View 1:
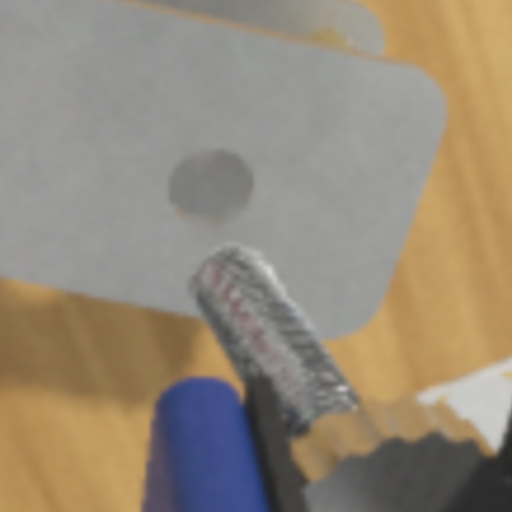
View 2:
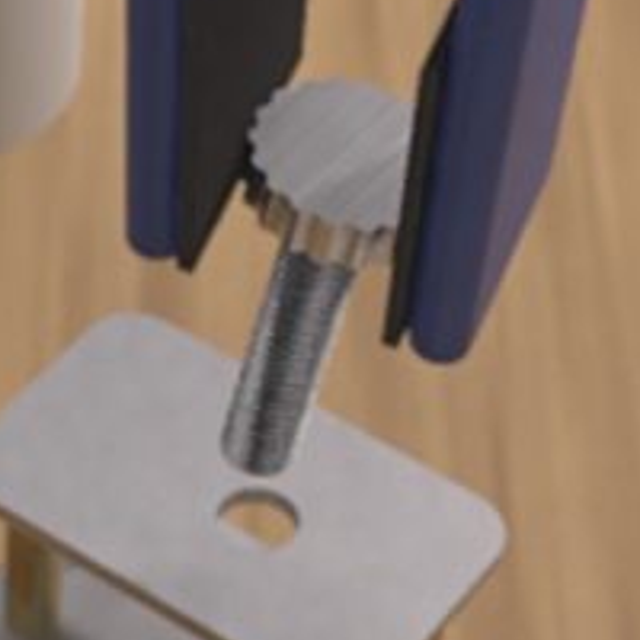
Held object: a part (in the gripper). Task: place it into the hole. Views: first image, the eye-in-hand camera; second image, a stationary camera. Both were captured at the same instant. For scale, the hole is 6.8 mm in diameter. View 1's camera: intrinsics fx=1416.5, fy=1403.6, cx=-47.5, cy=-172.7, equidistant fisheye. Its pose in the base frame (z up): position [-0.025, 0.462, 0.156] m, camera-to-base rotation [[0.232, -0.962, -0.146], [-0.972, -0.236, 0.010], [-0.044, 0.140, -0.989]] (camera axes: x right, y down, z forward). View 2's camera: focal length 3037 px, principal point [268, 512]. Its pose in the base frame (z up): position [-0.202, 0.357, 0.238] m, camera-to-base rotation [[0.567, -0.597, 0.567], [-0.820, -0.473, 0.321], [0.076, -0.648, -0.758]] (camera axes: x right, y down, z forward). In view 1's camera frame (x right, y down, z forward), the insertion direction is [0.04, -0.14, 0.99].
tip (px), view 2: [257, 449]
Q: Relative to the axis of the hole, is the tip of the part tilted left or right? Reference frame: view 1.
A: left
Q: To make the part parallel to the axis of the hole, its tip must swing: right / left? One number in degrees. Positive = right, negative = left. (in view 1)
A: +7
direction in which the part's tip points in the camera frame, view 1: [-0.09, -0.14, 0.99]
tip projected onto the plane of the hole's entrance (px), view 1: [209, 217]
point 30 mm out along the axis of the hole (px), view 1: [272, 375]
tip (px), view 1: [228, 278]
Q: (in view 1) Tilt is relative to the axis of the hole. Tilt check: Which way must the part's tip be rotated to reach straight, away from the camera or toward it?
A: The tip must be rotated 3° away from the camera.
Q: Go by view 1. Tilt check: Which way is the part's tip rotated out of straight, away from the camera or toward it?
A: The tip is rotated 3° toward the camera.
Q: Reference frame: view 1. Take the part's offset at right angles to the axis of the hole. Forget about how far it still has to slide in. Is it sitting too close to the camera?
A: No
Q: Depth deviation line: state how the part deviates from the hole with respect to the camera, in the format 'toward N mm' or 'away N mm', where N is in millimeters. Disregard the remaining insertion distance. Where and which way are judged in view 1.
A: away 2 mm
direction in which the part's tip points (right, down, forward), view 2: [-0.20, 0.60, 0.78]
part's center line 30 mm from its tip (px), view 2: [341, 185]
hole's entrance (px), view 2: [257, 519]
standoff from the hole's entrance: 11 mm
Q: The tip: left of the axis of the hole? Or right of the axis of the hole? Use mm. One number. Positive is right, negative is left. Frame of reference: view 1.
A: -1
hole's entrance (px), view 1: [210, 187]
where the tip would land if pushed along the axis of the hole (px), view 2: [246, 541]
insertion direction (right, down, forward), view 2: [-0.08, 0.65, 0.76]
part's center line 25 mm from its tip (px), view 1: [342, 462]
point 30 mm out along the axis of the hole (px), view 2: [288, 254]
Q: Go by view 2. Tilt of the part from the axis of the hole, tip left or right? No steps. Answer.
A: left
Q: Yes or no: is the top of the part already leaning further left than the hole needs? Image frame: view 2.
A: no
